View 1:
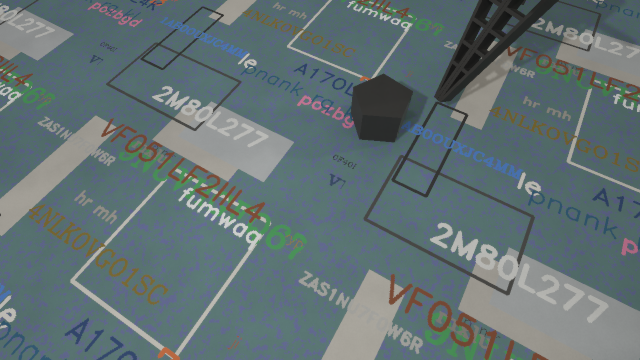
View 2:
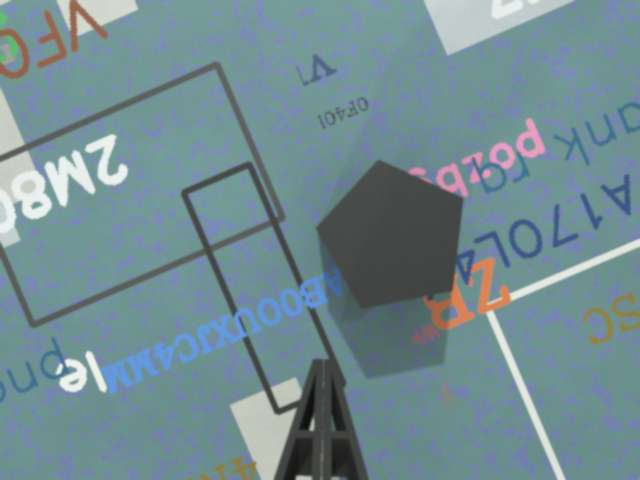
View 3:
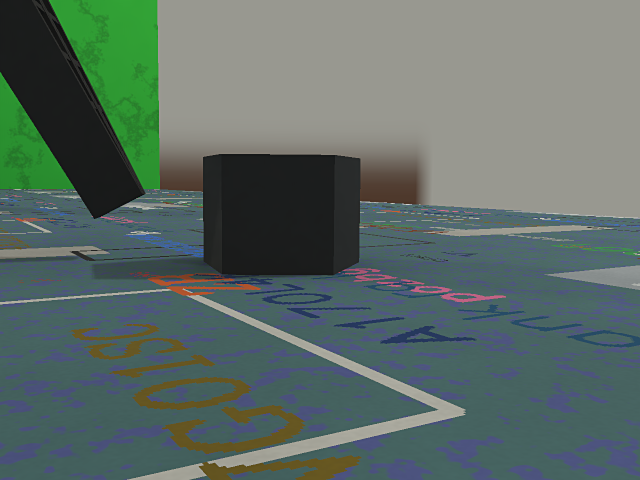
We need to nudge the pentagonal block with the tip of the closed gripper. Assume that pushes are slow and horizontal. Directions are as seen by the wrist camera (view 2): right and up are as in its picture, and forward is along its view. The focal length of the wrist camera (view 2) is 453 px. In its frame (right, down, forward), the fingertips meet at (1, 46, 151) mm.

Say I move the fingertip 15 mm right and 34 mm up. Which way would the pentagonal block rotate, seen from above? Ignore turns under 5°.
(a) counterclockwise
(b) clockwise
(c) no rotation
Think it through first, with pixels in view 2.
The push goes from (323, 377) to (368, 275).
In view 2, it goes mostly up.
The center of mass is at (387, 237).
The push's line passes through the center of mass.
Pushing up, through the center of mass, slides it with almost no turn.
Answer: c
